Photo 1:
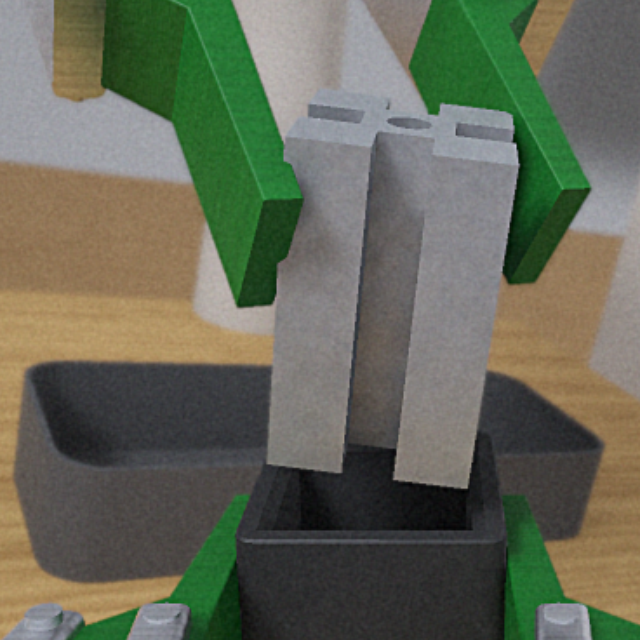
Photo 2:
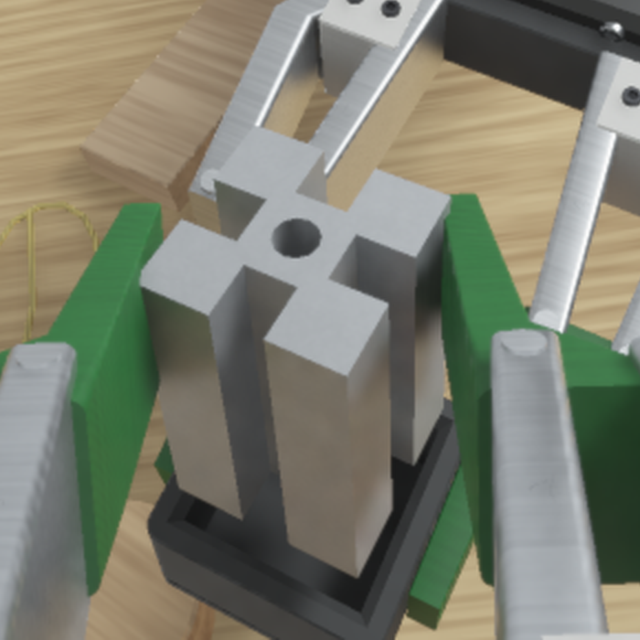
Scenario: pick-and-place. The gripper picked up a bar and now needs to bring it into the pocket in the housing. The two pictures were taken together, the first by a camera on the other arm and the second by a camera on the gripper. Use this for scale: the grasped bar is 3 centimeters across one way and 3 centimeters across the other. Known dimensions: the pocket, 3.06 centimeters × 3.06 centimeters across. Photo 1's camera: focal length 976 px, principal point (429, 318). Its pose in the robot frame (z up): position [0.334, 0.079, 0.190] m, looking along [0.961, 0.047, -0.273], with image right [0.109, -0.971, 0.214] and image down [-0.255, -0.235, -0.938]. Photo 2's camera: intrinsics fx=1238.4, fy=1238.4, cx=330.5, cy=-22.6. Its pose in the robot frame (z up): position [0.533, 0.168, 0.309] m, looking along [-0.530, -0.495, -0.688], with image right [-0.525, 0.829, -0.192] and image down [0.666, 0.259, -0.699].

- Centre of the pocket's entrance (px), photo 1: (377, 479)
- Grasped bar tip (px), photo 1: (376, 424)
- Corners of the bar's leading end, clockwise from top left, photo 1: (300, 370), (469, 391), (467, 489), (266, 464)
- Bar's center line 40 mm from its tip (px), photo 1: (402, 189)
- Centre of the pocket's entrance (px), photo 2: (314, 470)
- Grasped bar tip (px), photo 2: (314, 446)
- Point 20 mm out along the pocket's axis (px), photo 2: (313, 423)
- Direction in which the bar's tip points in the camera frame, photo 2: [0.04, 0.77, 0.63]
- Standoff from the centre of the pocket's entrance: 10 mm
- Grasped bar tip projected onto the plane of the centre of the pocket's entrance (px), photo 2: (314, 468)
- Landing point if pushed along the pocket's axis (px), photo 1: (377, 480)

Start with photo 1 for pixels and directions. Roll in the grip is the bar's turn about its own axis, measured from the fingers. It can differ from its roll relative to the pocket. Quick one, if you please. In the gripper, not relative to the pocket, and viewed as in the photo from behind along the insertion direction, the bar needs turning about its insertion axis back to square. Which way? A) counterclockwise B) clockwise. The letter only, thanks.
A

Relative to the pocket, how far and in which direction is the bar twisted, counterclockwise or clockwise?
It's twisted 2° clockwise.

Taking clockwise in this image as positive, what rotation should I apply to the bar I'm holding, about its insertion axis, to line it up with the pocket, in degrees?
-2°

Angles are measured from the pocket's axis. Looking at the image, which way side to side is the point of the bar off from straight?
Left

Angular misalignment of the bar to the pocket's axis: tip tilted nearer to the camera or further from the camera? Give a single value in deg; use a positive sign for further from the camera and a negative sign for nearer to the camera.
9

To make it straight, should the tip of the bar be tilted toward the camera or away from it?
The tip should be tilted 9° toward the camera.
